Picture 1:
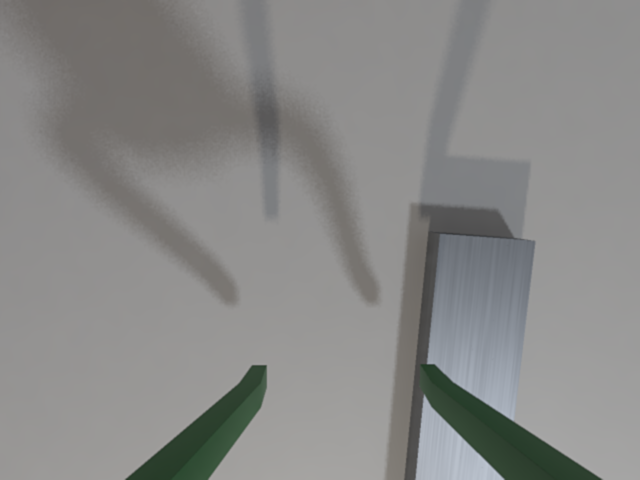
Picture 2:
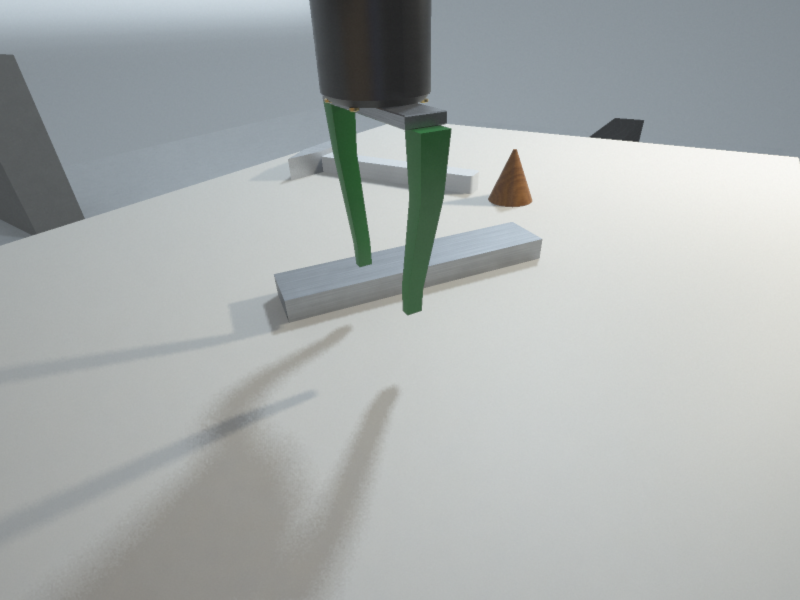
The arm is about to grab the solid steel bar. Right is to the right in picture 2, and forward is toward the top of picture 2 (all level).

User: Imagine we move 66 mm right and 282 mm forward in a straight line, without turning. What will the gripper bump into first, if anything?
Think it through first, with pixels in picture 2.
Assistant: Path of the gripper's tip: (386, 285) to (448, 162)
Height above the table: 36 mm to 36 mm
Nothing is in the way.
Answer: Nothing
